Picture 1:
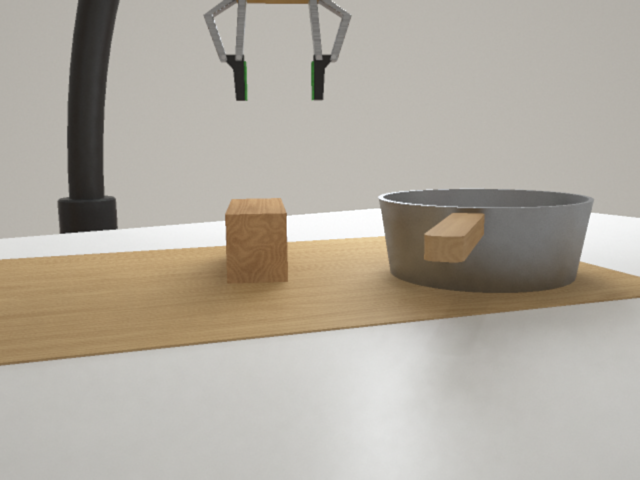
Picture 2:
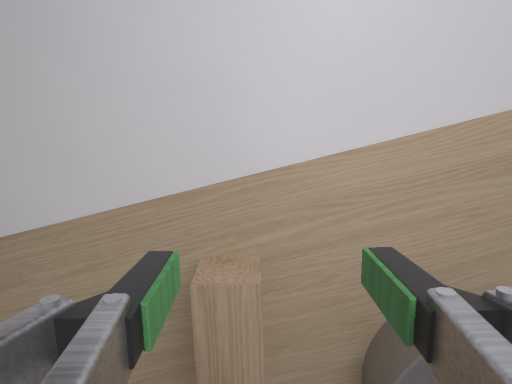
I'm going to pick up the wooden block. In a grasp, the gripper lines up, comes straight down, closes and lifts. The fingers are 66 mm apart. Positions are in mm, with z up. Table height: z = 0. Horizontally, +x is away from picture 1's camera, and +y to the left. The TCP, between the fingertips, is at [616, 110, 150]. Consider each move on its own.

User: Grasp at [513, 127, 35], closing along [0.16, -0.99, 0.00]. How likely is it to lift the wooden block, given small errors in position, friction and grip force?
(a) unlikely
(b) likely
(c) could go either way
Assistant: b

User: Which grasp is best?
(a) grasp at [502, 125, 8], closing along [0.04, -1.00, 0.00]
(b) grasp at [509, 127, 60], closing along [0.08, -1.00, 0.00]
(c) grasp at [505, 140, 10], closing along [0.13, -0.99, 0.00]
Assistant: (a)

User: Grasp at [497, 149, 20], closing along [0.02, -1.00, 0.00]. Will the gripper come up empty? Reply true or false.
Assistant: true

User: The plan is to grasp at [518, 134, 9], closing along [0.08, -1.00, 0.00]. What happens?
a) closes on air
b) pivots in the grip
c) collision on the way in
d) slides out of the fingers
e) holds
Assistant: e

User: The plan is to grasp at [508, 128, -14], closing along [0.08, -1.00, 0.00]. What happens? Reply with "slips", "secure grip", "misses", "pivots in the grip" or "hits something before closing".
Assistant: hits something before closing

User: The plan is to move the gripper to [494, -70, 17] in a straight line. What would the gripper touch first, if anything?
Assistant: The pan
